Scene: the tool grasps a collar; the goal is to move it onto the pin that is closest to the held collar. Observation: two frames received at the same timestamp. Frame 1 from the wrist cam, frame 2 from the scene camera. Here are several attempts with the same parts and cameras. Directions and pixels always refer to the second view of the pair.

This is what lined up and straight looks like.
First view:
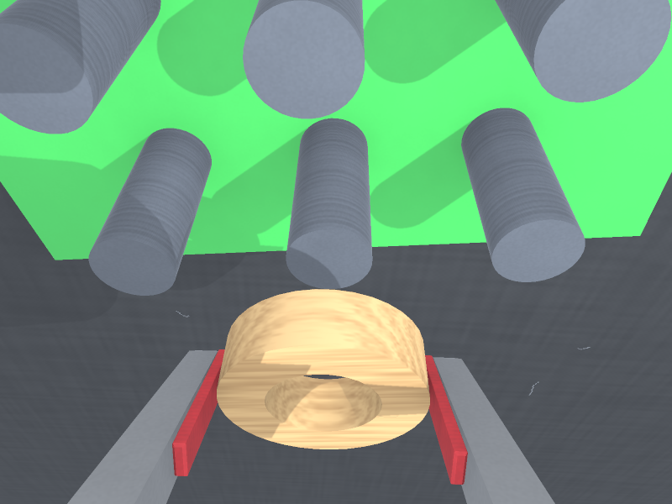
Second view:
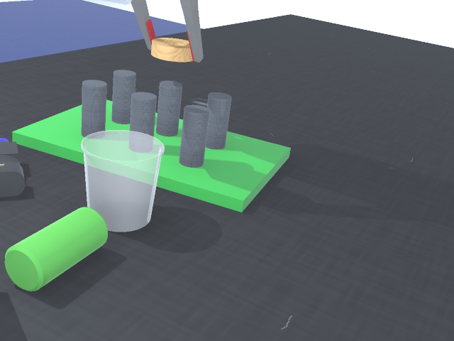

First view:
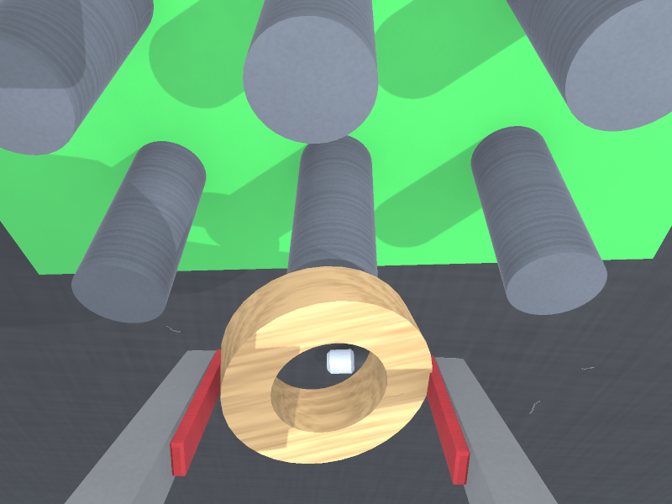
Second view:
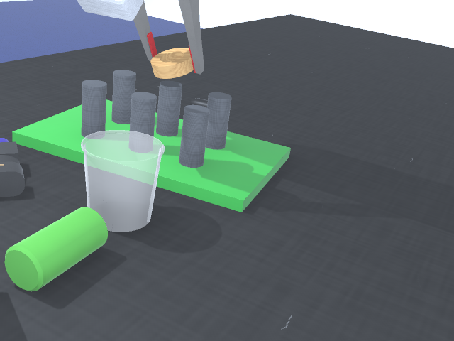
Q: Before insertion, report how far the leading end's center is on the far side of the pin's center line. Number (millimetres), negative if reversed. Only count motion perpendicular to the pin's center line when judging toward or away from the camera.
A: 0.8
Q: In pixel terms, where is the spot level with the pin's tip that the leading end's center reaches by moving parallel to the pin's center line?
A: (174, 84)

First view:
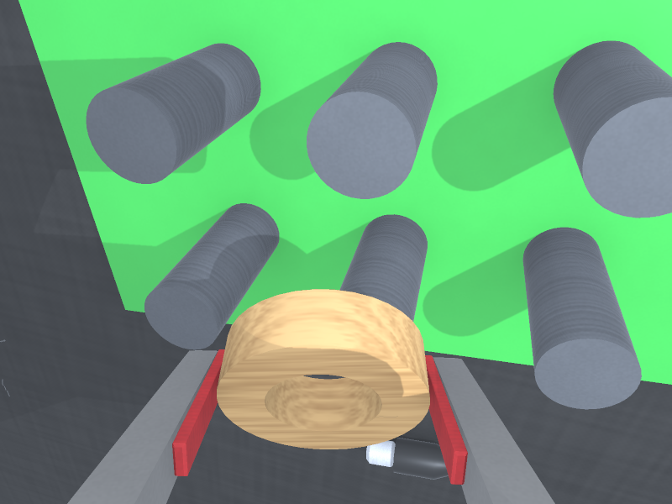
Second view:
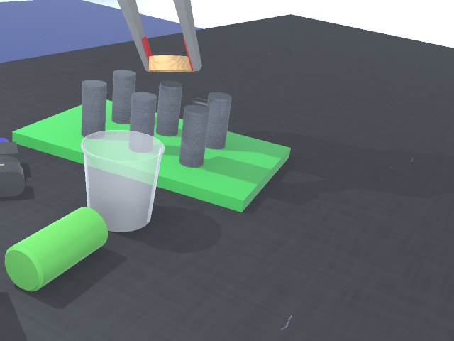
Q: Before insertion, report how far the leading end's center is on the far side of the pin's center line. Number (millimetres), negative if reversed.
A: -13.3
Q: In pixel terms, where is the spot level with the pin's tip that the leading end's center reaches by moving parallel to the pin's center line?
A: (170, 87)

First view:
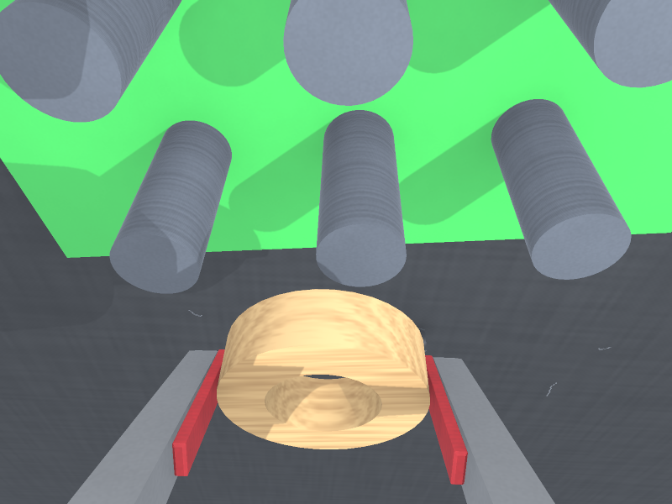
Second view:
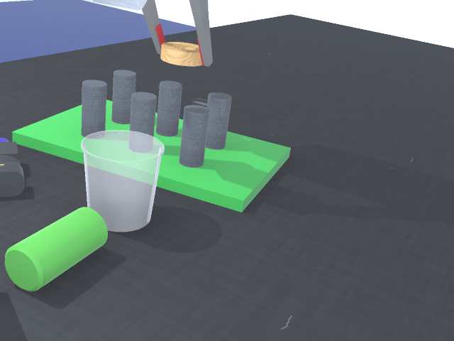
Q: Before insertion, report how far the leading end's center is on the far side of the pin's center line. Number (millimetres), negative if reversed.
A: 0.0
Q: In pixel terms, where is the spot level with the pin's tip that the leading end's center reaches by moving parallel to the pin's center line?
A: (180, 84)

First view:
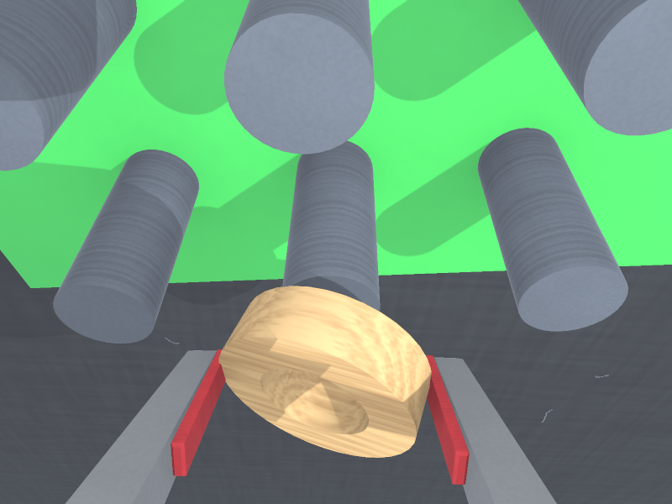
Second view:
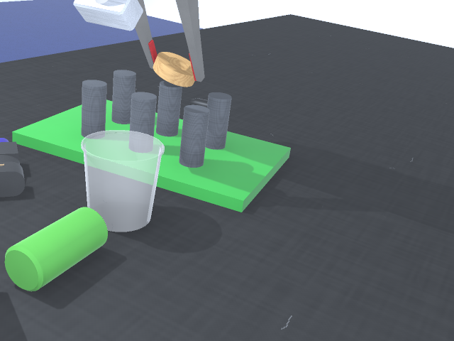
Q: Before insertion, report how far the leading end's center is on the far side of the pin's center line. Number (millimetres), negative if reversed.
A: 5.4
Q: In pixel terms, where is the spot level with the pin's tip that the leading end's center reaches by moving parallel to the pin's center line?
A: (172, 82)

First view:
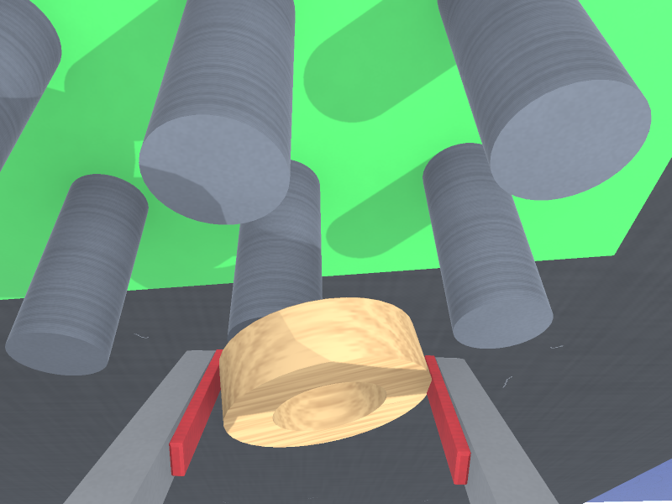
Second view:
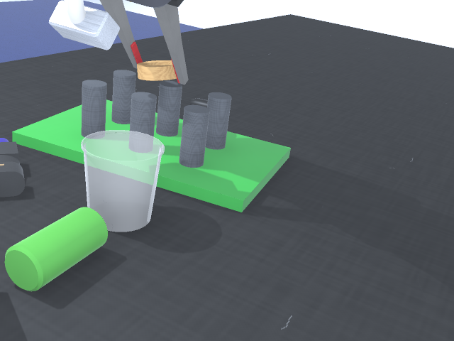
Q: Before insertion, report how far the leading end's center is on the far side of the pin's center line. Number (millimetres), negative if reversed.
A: 1.1
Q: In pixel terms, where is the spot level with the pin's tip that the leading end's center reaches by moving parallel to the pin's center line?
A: (159, 82)
